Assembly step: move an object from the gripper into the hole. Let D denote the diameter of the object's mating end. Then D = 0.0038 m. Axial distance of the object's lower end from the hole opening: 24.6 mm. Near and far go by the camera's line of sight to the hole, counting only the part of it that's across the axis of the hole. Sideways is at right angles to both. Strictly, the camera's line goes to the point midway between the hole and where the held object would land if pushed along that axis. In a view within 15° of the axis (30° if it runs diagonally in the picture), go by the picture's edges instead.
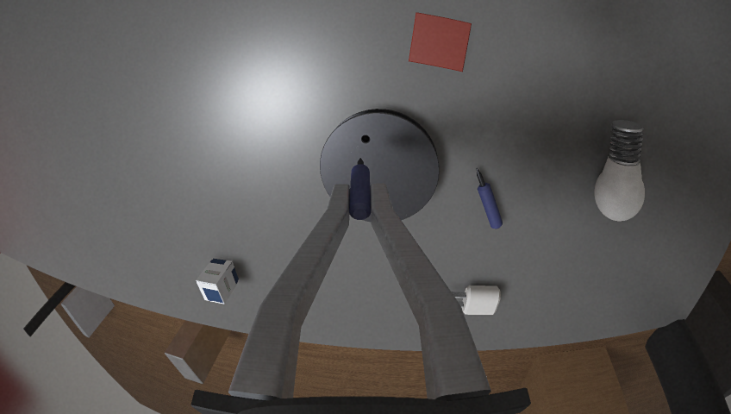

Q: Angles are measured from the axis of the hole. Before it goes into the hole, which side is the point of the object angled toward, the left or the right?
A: It's angled toward the left.
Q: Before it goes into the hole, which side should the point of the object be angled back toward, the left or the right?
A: It should be angled back toward the right.
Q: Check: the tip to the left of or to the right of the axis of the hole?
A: right
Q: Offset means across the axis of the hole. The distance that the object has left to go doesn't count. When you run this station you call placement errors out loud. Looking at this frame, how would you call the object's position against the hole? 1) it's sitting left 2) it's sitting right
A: 2
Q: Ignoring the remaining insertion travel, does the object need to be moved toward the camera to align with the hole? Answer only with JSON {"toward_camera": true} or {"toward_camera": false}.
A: {"toward_camera": true}
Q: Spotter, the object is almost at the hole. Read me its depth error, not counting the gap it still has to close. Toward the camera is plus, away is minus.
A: -3.5 mm
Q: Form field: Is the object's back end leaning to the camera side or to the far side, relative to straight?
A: The back end leans 3.3° to the far side.
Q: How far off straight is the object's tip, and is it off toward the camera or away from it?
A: 3.3°, toward the camera
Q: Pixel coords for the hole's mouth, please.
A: x=365, y=139
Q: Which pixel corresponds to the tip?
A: x=360, y=158
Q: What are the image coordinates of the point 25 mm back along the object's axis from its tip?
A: x=360, y=180
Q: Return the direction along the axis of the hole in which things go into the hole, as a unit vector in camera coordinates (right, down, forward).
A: [0.14, -0.50, 0.86]
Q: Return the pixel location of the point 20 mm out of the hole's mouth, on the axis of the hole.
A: x=360, y=149
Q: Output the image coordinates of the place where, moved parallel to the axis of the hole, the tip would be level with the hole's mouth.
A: x=366, y=144
